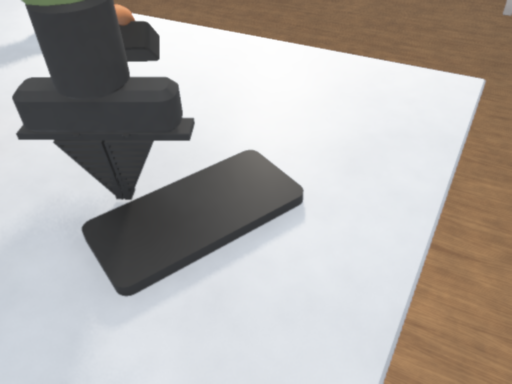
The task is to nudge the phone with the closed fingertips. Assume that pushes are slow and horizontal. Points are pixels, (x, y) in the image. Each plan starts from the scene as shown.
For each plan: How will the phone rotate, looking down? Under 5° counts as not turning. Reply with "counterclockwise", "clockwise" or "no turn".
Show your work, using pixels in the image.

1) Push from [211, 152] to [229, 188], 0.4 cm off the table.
Center of mass: [197, 212]
Looking along the push, its line passes 3.0 cm left of the center of mass.
Pushing on the left turns it clockwise.
Answer: clockwise

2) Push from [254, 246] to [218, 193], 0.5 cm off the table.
Center of mass: [197, 212]
Looking along the push, its line passes 2.2 cm right of the center of mass.
Pushing on the right turns it counterclockwise.
Answer: counterclockwise

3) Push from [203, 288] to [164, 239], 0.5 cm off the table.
Center of mass: [197, 212]
Looking along the push, its line passes 3.2 cm left of the center of mass.
Pushing on the left turns it clockwise.
Answer: clockwise

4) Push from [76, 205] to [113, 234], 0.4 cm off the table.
Center of mass: [197, 212]
Looking along the push, its line passes 5.3 cm right of the center of mass.
Pushing on the right turns it counterclockwise.
Answer: counterclockwise

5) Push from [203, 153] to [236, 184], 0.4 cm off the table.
Center of mass: [197, 212]
Looking along the push, its line passes 4.1 cm left of the center of mass.
Pushing on the left turns it clockwise.
Answer: clockwise

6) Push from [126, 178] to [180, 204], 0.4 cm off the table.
Center of mass: [197, 212]
The line of the push goes through the center of mass.
That leaves almost no lever to turn it.
Answer: no turn
